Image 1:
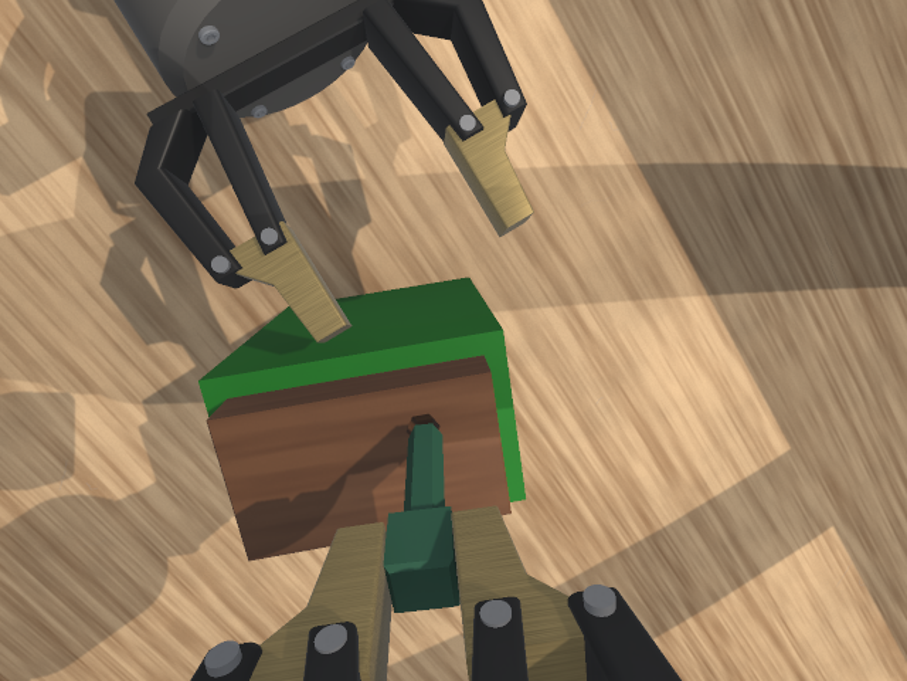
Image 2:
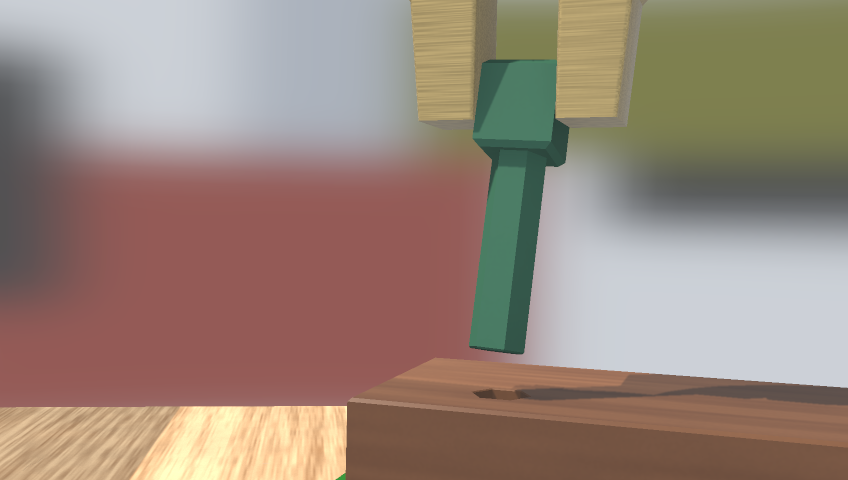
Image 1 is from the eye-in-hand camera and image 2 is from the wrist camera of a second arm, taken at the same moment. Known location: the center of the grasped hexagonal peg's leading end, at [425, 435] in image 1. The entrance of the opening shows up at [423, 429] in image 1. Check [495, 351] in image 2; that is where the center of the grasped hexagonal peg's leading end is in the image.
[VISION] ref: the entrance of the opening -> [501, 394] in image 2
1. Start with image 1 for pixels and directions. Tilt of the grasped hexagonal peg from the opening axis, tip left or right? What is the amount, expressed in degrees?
1 degree right
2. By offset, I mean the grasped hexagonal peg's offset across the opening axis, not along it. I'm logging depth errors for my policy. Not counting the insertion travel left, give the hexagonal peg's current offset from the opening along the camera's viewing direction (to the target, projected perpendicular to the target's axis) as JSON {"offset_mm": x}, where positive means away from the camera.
{"offset_mm": -1.2}
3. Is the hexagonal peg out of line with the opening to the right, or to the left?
right
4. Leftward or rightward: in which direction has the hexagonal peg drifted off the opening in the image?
Rightward
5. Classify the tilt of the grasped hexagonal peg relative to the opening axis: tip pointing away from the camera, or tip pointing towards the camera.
Towards
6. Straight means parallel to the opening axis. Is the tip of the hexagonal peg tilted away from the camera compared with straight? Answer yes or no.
no
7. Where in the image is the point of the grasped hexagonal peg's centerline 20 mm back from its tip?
[424, 488]
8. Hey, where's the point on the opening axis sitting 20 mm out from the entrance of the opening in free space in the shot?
[423, 463]
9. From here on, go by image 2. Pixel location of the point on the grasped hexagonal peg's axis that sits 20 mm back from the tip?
[510, 230]
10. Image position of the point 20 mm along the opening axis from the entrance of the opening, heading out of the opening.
[504, 271]
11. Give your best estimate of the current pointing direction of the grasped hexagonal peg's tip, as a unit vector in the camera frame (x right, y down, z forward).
[-0.13, 0.98, -0.14]
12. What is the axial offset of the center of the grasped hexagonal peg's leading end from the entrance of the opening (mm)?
7.1
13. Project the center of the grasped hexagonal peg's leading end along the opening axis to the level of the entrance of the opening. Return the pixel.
[494, 394]
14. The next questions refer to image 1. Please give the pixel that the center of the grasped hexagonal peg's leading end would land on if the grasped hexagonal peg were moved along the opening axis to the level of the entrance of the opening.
[425, 424]
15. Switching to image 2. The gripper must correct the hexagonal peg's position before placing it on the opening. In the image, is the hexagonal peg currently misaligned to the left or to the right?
To the left
